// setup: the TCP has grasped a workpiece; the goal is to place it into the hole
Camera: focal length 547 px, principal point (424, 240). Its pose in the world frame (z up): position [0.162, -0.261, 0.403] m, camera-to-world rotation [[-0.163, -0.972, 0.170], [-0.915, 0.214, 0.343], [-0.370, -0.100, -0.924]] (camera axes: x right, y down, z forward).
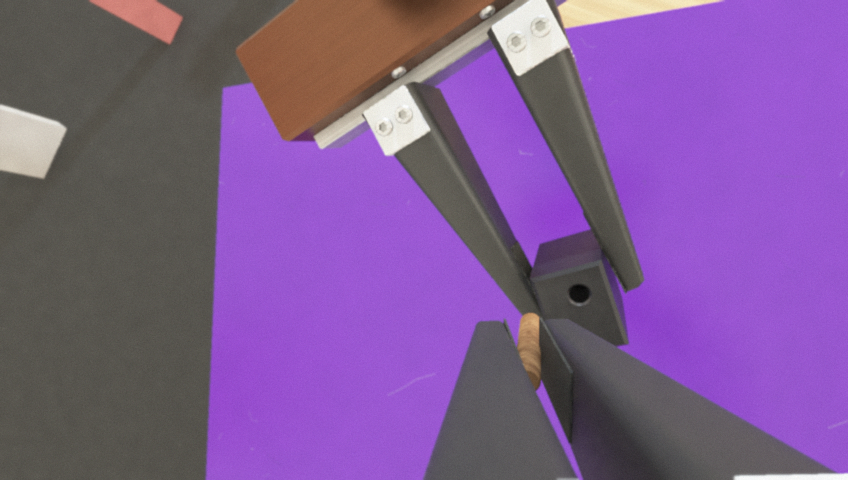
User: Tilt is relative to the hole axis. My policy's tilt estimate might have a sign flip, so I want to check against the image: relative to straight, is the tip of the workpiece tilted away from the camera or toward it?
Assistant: The tip is tilted away from the camera.

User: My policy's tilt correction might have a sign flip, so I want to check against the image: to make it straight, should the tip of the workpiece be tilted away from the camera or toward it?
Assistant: The tip should be tilted toward the camera.
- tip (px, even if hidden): (530, 322)
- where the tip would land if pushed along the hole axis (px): (537, 291)

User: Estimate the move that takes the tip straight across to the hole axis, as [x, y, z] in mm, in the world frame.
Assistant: [-3.1, -12.3, -1.3]
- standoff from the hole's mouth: 23.0 mm
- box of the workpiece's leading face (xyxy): [521, 314, 539, 330]

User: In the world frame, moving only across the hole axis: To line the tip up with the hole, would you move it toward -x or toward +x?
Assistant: -x
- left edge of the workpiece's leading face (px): (521, 321)
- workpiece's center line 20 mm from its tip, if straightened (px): (522, 356)

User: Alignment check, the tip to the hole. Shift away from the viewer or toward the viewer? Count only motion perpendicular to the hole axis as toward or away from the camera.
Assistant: toward

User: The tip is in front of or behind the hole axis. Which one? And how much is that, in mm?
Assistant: behind, 1.2 mm
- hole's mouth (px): (579, 294)
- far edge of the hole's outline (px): (577, 303)
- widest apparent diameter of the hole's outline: 21 px
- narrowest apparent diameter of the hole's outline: 18 px
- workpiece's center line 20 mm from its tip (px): (529, 346)
